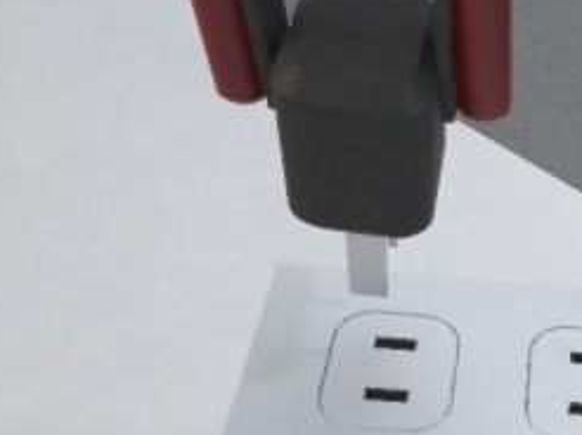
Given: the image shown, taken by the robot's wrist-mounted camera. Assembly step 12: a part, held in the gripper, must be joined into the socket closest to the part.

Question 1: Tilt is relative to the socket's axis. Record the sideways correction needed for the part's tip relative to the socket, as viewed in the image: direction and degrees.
Right, 3°
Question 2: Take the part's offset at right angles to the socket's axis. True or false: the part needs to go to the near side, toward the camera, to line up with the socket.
True
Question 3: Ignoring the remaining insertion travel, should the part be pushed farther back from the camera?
No.
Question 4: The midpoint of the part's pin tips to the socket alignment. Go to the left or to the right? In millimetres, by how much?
Right, 0.7 mm
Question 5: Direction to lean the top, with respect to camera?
Away from the camera.
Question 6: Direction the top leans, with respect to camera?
Toward the camera.
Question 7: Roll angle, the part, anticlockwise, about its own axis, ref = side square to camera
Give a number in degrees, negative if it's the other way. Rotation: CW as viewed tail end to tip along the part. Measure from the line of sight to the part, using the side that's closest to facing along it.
-10
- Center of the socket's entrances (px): (391, 368)
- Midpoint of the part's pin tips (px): (375, 268)
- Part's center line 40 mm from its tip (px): (365, 51)
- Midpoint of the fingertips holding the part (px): (368, 95)
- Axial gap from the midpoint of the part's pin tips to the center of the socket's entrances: 15.9 mm
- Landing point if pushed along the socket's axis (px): (383, 333)
